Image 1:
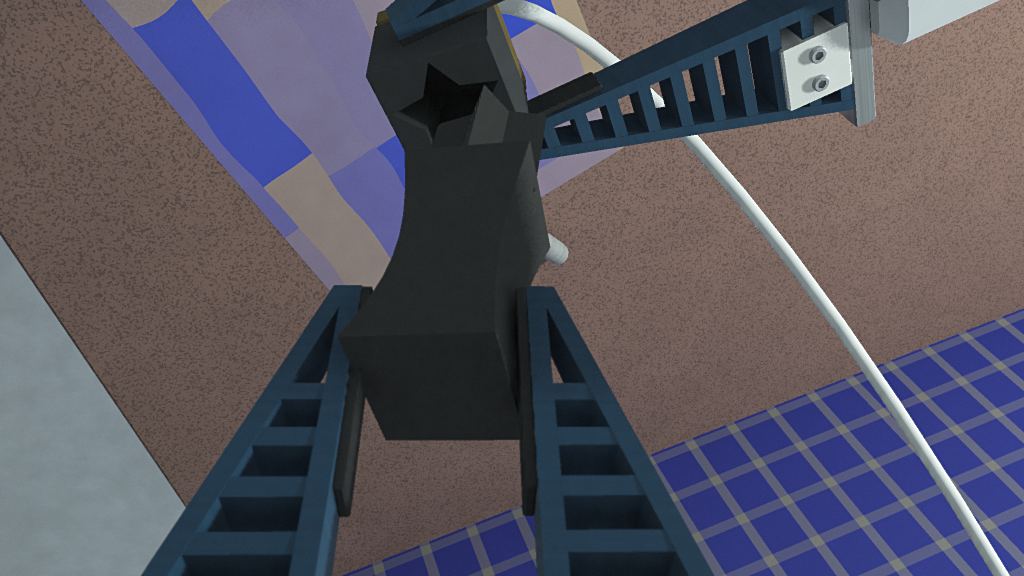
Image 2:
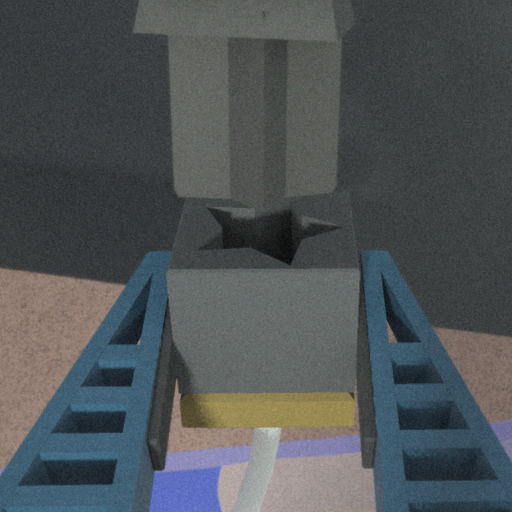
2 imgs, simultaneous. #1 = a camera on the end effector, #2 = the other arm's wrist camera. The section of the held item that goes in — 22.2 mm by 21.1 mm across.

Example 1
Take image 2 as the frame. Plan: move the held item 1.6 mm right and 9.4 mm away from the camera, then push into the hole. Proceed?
Not yet. Swing the held item's rear end 8.5° towards the camera, pivoting on its tip. Turn it 9.2° counterclockwise, as seen from its rear end. Then make that move, and slide it straight in.
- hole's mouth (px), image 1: (451, 113)
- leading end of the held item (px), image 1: (495, 133)
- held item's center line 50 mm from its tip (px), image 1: (454, 310)
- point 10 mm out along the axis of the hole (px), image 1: (450, 139)
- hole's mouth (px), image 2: (266, 227)
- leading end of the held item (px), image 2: (253, 187)
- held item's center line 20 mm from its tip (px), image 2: (253, 41)
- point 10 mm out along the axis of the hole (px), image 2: (264, 168)
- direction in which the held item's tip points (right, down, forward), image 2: [-0.03, 0.92, 0.38]
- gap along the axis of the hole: 11.2 mm
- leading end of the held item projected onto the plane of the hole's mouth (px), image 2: (256, 256)
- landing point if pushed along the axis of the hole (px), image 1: (494, 104)

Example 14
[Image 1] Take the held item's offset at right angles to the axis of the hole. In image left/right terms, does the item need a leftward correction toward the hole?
Yes

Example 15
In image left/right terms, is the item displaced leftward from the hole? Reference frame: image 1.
No
